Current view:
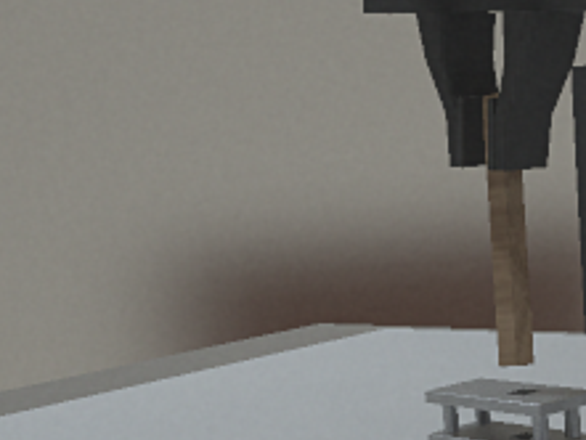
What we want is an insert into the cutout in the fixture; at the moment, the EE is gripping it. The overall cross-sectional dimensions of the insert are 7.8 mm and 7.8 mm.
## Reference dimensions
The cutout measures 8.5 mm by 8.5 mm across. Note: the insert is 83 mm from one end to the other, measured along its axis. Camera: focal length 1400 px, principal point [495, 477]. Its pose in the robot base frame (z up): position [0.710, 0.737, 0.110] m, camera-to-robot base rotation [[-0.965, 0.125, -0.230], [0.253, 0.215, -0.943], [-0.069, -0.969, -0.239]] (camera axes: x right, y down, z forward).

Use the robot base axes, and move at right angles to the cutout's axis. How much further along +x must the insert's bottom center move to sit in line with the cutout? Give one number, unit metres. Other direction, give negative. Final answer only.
-0.001

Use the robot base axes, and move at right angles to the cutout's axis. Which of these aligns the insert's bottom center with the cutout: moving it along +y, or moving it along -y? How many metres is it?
Unclear from this view: probably between 0.001 m -y and 0.011 m +y. I'd look again from closer, or from another side.

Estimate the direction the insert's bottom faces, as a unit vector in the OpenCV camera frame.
[0.06, 0.99, 0.11]

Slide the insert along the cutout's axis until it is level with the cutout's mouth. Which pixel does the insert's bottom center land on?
[518, 390]

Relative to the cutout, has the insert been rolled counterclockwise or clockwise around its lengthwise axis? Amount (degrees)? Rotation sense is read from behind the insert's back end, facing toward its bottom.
Can't tell exactly from this view: probably between 13° clockwise and 37° counterclockwise. A closer look or another angle would help.

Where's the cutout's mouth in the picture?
[523, 392]

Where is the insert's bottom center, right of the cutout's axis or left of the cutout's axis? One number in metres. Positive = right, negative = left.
-0.001

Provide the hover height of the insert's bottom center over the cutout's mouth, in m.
0.008 m

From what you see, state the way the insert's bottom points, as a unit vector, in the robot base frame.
[0.04, 0.12, -0.99]

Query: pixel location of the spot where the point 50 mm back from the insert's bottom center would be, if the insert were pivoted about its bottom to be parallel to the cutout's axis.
[506, 204]

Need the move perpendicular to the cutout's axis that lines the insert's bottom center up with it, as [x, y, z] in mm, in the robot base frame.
[-0.6, 3.4, 0.0]

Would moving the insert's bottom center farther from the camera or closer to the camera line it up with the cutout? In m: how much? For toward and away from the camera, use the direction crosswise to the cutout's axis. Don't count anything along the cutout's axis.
Can't tell exactly from this view: somewhere between 0.013 m closer and 0.007 m farther. A closer look or another angle would help.

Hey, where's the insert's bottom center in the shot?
[516, 365]
